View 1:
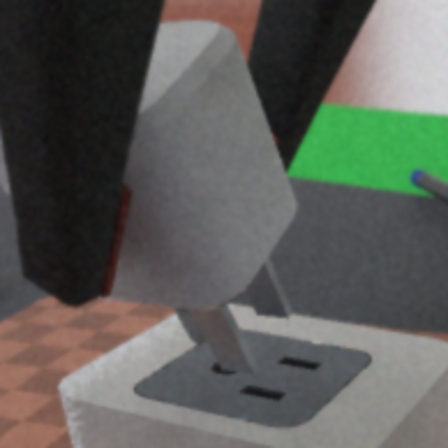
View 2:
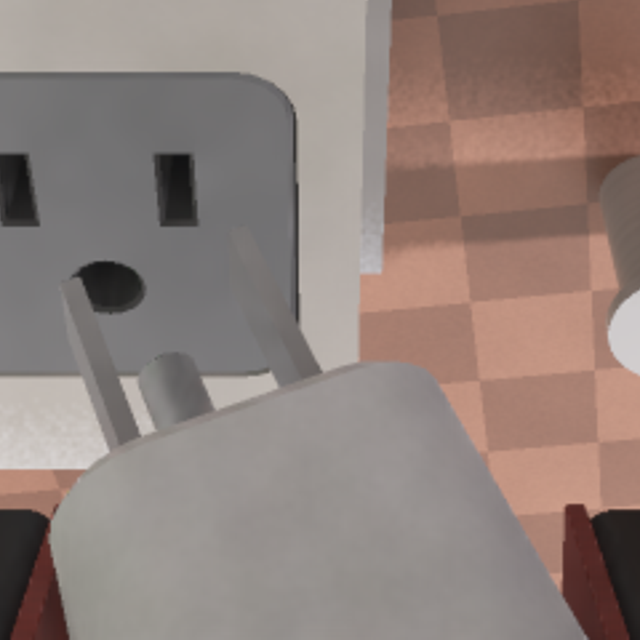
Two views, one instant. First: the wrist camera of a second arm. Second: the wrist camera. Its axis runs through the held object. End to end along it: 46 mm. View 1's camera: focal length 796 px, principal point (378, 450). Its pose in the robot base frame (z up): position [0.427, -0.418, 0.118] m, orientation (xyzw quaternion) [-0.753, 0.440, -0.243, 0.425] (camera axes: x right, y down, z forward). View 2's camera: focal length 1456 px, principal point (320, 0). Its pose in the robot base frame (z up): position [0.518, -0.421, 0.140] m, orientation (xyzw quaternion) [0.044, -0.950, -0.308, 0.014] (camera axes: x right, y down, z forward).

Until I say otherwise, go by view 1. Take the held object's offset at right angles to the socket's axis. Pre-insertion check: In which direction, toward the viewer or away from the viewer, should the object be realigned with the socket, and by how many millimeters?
Away from the viewer, 4.2 mm
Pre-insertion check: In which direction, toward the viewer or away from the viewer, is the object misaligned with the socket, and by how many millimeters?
Toward the viewer, 4.2 mm
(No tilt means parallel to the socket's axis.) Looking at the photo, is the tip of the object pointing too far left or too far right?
It's pointing too far right.
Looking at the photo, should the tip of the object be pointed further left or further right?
It should be pointed further left.
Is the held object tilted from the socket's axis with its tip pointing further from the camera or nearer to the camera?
further
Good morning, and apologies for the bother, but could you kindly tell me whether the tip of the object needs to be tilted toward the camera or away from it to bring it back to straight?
Toward
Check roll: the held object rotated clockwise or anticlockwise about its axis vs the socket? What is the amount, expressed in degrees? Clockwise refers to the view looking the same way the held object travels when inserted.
0°
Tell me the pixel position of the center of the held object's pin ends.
(232, 339)
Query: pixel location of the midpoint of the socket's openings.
(256, 372)
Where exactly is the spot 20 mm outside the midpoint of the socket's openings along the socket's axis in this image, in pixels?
(246, 262)
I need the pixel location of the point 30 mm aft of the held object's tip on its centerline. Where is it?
(153, 184)
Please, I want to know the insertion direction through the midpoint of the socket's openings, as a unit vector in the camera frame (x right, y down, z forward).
[0.01, 0.85, 0.52]
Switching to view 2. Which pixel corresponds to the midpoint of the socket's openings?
(101, 237)
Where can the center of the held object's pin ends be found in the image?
(160, 321)
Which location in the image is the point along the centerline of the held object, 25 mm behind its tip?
(283, 612)
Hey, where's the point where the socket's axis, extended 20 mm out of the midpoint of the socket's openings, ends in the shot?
(66, 443)
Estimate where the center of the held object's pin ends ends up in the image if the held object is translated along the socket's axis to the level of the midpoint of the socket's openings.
(169, 240)
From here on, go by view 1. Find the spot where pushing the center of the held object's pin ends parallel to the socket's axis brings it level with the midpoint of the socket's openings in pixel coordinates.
(238, 384)
